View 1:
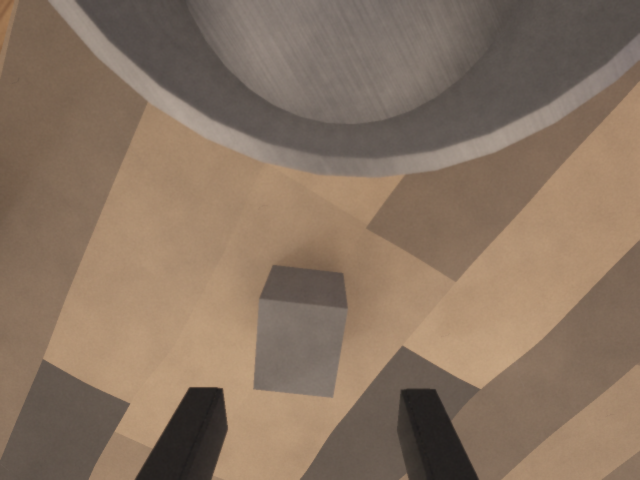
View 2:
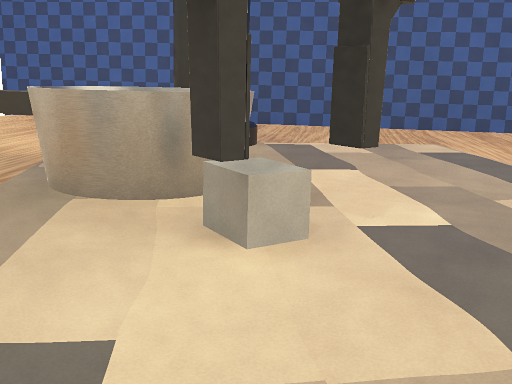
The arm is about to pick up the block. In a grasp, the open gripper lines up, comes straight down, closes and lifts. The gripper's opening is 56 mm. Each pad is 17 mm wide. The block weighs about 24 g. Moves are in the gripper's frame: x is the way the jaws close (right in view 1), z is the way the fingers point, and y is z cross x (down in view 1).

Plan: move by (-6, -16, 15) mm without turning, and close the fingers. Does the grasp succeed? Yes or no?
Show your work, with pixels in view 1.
Open fingertips: (217, 338) and (375, 339)
Their height above the table: 20 mm
Way in: clear.
The fingers overlap it by 7 mm from their tips.
Width at the pads: 29 mm
Once gripped, the pads press on it head-on.
Weight: about 24 g
Center of mass: (301, 327), 0 mm horizontally from the middle of where it's gripped
The pads can hold that.
Answer: Yes

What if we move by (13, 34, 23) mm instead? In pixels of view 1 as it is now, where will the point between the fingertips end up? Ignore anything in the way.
(345, 428)
